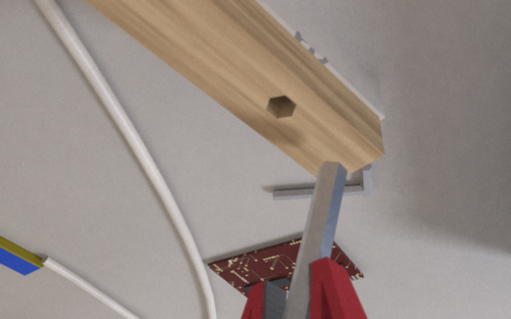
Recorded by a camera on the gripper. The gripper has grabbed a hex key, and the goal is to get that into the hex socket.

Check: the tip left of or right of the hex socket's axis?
Right
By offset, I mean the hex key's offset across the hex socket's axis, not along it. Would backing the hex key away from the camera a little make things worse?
Yes
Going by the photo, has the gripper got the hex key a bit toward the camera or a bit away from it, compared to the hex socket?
A bit away from the camera, 13 mm.
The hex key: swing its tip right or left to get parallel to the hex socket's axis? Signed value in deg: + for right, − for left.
-11
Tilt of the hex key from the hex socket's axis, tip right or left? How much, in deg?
Right, 11 degrees
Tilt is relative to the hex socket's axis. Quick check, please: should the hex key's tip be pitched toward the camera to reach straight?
No
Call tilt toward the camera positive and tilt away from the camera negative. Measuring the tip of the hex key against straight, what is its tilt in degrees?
+7°
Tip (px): (333, 168)
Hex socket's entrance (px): (281, 107)
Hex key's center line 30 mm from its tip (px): (306, 288)
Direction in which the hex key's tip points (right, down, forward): [0.27, -0.78, 0.56]
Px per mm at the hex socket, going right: 4.4
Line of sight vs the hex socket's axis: 40 degrees
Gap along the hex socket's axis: 0.7 cm
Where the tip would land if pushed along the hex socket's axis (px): (332, 148)
